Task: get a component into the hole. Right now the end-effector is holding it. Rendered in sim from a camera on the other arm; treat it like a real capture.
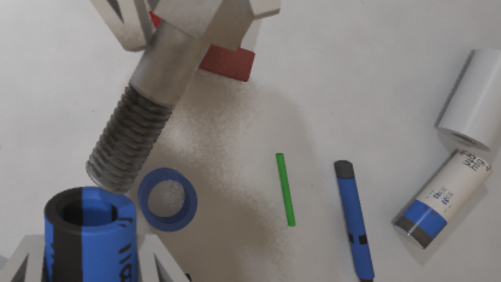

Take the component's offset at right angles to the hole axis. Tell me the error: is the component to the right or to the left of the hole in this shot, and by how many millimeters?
To the right, 4.1 millimeters

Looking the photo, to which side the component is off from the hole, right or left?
Right

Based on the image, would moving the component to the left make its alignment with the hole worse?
No

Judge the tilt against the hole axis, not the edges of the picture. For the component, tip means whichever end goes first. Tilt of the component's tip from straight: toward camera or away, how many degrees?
Away, 10°

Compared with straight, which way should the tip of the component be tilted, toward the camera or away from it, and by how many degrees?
Toward the camera, 10°

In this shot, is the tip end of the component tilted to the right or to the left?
It's tilted to the left.

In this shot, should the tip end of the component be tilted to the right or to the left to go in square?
It should be tilted to the right.

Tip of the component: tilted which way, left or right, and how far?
26° to the left

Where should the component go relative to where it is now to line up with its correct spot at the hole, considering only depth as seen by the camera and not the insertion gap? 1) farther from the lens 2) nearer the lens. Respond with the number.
2

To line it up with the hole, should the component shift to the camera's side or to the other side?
the camera's side
